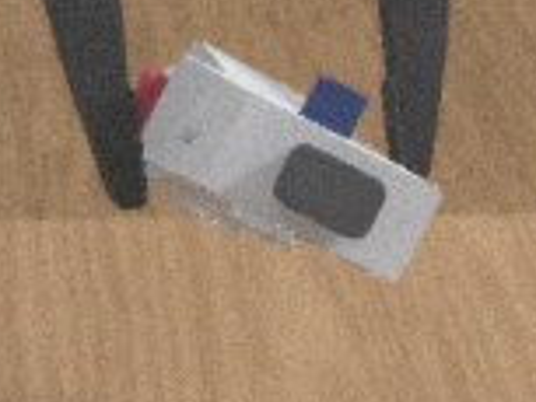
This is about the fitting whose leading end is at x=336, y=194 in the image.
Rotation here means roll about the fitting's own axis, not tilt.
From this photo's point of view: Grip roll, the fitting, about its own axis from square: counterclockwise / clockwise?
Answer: Clockwise

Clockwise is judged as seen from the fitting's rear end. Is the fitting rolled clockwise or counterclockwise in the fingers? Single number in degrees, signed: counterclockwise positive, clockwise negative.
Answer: +30
